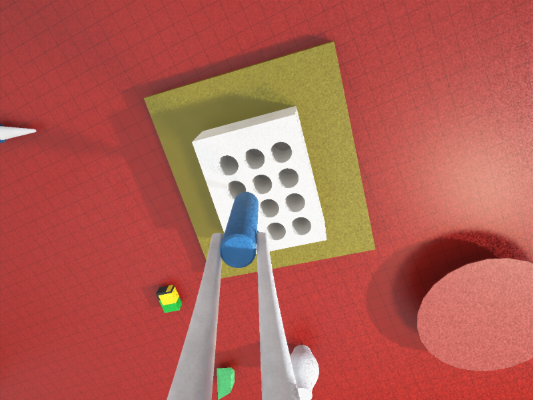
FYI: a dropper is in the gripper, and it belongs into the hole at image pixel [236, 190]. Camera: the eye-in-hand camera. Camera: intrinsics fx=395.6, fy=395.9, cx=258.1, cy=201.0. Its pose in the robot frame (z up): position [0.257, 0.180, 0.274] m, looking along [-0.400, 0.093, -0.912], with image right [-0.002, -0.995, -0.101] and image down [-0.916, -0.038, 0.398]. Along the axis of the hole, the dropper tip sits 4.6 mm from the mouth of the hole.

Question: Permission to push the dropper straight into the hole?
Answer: No. Tilt the dropper's back end 10.5° further from the camera, pivoting on its tip. Move the dropper 7.8 mm to the left and 3.4 mm further from the camera. Then push it straight in.
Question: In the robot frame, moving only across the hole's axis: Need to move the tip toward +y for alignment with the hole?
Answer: Yes
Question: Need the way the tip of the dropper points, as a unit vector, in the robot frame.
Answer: [-0.16, 0.09, -0.98]
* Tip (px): (248, 192)
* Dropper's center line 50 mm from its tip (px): (244, 214)
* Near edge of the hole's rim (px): (239, 181)
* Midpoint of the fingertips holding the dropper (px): (239, 237)
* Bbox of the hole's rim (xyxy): [225, 180, 246, 199]
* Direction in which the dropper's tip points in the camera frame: [0.01, -0.25, 0.97]
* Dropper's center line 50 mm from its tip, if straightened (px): (236, 229)
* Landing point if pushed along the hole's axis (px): (249, 190)
